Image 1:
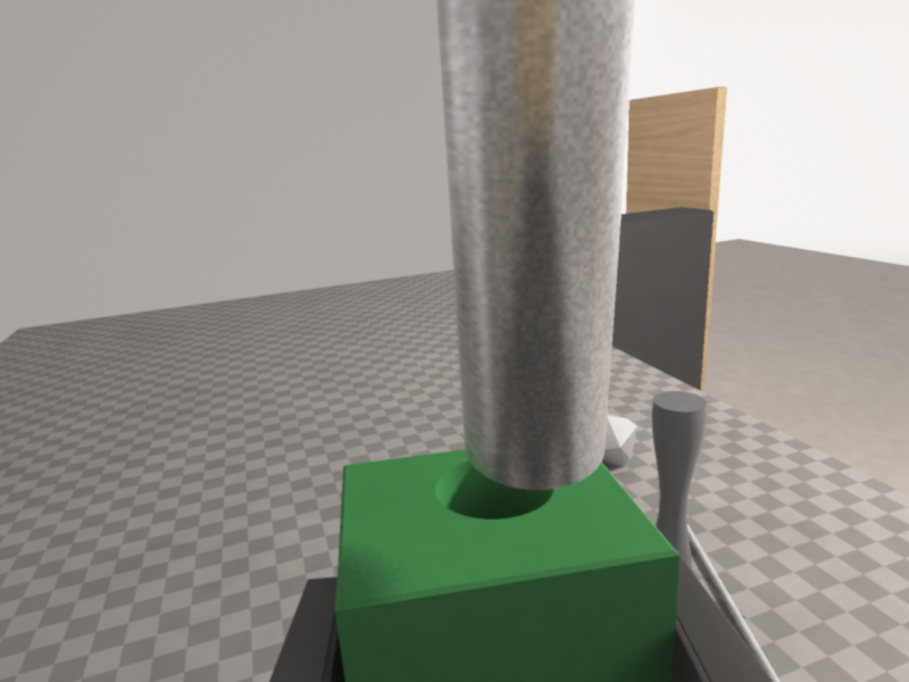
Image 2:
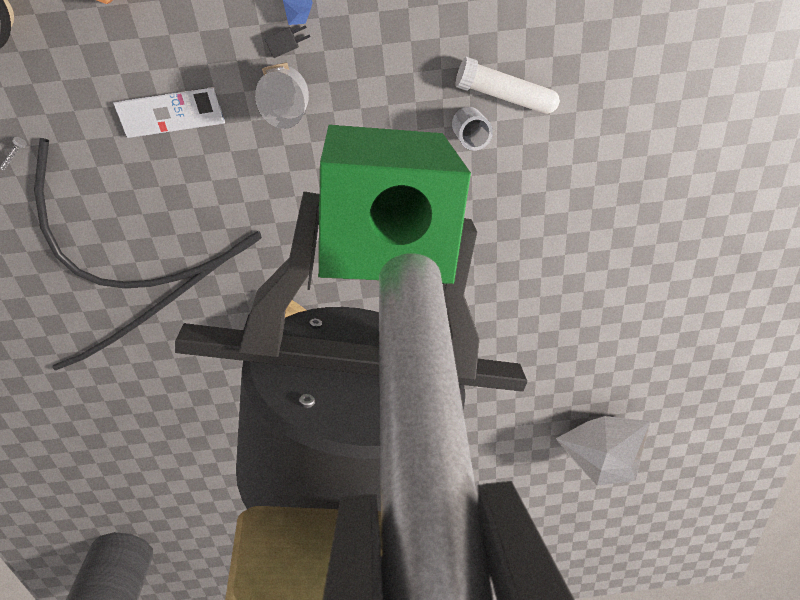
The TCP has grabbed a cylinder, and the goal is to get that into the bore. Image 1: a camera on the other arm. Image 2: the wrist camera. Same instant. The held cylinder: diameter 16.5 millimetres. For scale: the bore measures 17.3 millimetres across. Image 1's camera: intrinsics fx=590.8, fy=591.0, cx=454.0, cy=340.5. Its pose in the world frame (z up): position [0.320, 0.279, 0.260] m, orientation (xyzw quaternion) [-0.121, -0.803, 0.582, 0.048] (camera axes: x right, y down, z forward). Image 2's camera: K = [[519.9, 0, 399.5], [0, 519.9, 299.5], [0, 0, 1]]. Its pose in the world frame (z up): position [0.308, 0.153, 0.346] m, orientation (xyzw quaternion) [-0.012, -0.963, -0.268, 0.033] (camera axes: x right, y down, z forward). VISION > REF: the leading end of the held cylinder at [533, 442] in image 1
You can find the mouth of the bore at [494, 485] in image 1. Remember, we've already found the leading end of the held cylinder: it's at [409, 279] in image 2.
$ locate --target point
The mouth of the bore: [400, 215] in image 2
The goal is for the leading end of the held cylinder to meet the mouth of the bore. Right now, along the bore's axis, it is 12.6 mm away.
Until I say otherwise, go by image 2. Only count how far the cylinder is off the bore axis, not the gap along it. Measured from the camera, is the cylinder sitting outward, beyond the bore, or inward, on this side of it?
Outward
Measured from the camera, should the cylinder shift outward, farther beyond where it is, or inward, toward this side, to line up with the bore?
Inward
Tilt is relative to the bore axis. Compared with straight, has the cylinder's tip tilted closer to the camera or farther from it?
Closer to the camera.
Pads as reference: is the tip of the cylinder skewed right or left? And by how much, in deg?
3° right
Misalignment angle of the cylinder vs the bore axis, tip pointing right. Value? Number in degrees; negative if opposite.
+4
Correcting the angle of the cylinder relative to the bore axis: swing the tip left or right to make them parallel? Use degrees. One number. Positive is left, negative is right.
+4
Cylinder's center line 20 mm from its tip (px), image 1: [533, 287]
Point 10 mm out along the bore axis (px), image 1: [491, 422]
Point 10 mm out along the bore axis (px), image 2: [403, 229]
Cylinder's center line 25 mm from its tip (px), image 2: [415, 345]
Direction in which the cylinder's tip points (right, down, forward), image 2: [-0.04, -0.63, 0.77]
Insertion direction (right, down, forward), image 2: [-0.08, -0.49, 0.87]
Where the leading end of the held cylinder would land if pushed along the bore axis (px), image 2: [405, 259]
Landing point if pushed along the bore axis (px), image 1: [536, 534]
